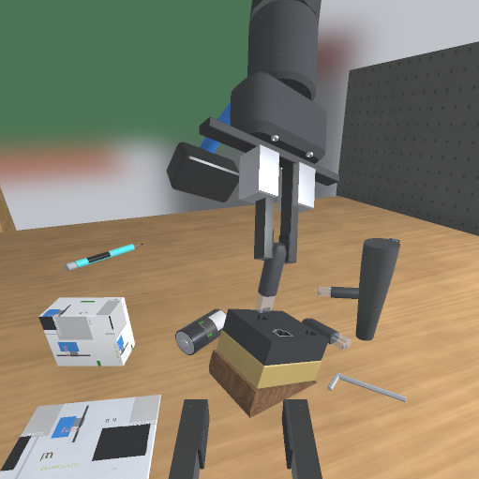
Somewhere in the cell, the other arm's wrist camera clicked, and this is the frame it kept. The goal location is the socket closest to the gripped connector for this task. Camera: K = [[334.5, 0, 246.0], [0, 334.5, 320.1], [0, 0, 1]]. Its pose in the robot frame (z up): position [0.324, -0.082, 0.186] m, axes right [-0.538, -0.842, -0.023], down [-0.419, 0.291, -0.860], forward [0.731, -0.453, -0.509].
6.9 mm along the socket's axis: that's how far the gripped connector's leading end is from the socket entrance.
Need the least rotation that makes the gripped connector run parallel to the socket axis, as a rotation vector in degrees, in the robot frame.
[10, 6, 2]

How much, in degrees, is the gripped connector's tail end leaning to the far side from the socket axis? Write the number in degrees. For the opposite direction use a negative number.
-11

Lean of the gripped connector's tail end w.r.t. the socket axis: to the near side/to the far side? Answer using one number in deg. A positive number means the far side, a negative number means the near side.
-11

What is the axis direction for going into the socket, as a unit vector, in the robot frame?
[-0.01, 0.34, -0.94]

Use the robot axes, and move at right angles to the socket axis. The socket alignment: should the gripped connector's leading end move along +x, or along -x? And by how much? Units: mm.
+x, 1 mm

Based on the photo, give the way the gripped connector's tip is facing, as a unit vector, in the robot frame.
[0.10, 0.17, -0.98]

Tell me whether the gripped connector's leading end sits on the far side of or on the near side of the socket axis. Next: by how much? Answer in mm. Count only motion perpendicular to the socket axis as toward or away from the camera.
Unclear from this view: somewhere between 2 mm to the near side and 10 mm to the far side. A closer look or another angle would help.

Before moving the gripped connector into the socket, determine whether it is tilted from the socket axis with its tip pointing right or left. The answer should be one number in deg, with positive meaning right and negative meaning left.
4

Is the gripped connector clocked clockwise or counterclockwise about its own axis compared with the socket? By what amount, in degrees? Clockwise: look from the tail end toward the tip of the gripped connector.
Unclear from this view: somewhere between 10° clockwise and 22° counterclockwise. A closer look or another angle would help.

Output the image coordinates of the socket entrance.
(260, 317)

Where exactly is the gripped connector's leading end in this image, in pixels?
(263, 310)

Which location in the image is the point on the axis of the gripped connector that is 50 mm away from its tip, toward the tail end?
(276, 249)

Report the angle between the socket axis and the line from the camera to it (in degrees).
73°

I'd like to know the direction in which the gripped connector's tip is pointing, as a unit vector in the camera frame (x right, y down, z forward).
[-0.17, 0.85, 0.50]

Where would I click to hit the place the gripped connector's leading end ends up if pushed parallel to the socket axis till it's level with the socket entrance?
(260, 318)
